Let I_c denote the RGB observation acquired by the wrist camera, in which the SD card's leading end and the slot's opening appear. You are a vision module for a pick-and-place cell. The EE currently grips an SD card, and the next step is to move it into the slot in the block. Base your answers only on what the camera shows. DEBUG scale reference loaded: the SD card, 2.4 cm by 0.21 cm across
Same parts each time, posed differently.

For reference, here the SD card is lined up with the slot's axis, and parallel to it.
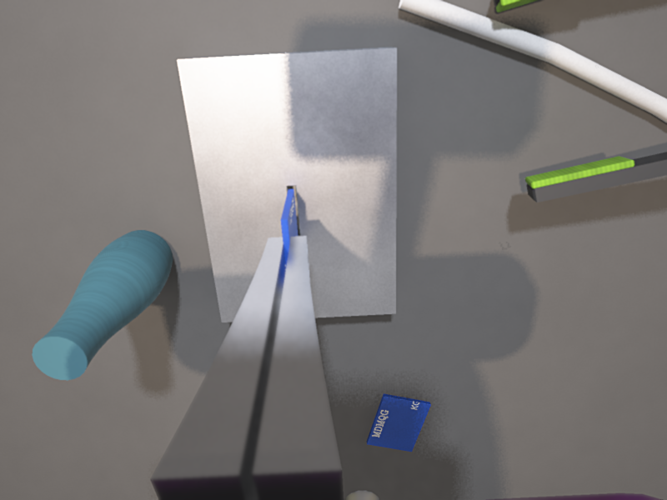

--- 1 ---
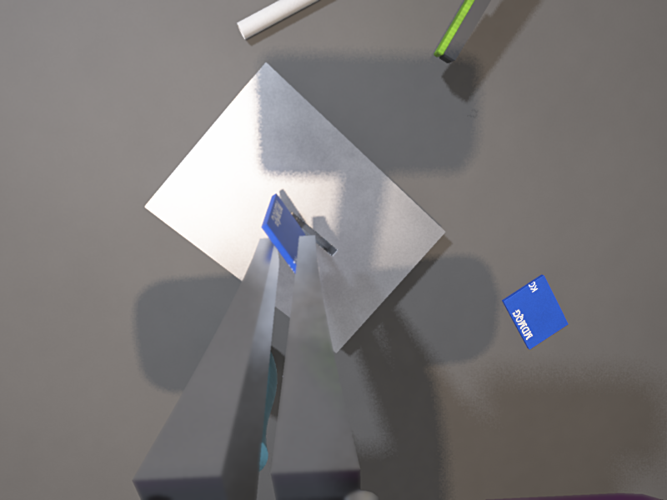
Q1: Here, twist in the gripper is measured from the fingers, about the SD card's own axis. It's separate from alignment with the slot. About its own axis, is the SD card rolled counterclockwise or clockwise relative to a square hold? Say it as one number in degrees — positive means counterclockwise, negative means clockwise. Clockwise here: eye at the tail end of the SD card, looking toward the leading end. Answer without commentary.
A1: 29
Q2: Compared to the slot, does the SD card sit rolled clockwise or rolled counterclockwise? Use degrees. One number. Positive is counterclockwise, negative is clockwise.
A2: -15
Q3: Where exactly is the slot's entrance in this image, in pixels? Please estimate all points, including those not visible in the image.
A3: (312, 234)
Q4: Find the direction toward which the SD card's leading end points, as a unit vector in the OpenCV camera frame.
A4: [-0.02, -0.41, 0.91]
